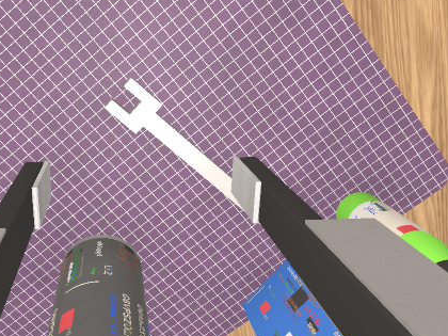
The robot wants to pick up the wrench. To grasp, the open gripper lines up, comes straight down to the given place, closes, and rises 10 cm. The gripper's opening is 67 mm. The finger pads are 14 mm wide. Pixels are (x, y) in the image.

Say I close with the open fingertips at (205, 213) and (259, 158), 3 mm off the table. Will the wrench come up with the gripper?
Yes
